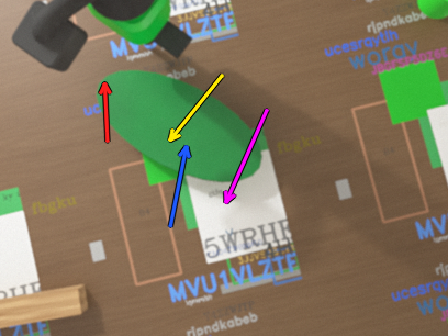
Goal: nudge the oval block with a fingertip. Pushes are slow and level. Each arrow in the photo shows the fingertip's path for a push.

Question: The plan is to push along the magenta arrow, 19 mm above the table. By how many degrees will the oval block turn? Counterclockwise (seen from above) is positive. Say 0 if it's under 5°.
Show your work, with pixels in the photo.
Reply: The push goes from (266, 110) to (226, 201).
In the photo, it goes mostly down.
The center of mass is at (179, 127).
The push's line passes right of the center of mass.
Pushing down, right of the center of mass, turns it clockwise.
Answer: -31
